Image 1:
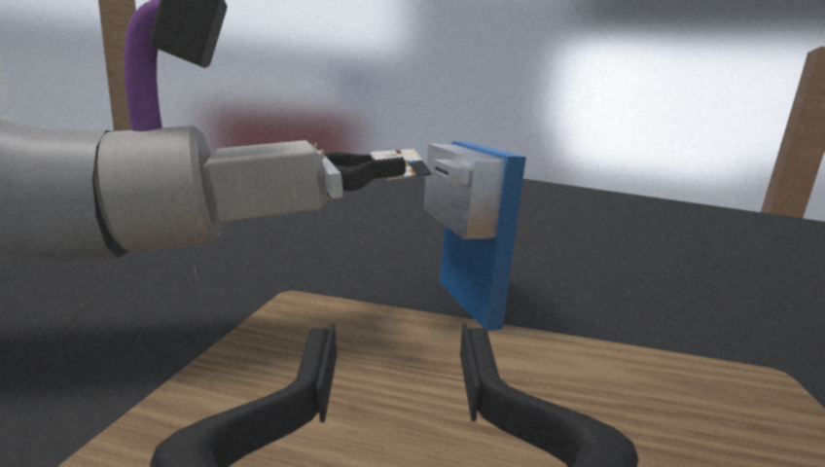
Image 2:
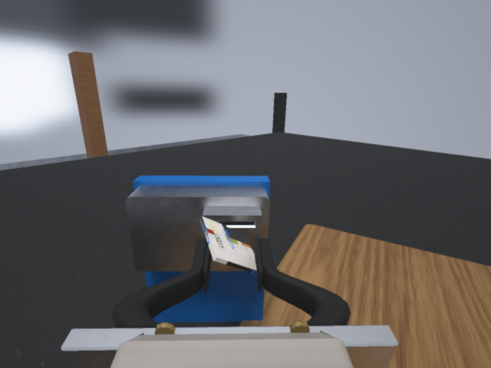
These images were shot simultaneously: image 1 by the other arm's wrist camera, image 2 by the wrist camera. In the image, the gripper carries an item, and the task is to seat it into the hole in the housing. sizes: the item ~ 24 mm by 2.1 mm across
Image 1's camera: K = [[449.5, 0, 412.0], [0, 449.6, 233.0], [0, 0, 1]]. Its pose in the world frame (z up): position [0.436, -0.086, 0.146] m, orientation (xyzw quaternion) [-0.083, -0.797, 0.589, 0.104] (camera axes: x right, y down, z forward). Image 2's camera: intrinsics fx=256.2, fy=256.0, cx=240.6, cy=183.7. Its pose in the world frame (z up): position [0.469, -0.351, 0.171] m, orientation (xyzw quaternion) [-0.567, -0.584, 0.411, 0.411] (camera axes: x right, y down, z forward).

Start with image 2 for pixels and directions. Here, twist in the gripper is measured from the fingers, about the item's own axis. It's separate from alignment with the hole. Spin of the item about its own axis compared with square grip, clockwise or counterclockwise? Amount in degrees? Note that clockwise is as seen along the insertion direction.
Clockwise, 32°
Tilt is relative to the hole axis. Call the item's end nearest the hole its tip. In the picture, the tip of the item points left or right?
left
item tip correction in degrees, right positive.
16
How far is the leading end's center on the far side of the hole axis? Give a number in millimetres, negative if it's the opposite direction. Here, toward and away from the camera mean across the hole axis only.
-4.5
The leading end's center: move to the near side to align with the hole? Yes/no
No
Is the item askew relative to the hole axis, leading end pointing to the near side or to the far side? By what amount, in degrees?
Near side, 2°
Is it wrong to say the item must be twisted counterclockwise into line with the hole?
No
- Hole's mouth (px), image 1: (441, 171)
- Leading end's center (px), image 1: (422, 162)
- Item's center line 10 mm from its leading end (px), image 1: (409, 163)
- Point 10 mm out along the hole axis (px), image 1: (426, 171)
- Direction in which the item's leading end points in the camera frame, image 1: [0.83, -0.15, 0.53]
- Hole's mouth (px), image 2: (232, 224)
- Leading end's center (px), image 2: (221, 226)
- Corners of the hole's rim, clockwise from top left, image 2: (210, 222), (254, 222), (254, 226), (210, 226)
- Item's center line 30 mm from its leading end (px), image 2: (239, 264)
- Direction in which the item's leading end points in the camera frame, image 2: [-0.30, -0.36, 0.88]
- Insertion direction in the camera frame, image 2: [-0.03, -0.33, 0.95]
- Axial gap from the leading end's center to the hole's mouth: 11.1 mm
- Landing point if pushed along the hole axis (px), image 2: (222, 216)
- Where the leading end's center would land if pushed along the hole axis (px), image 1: (438, 162)
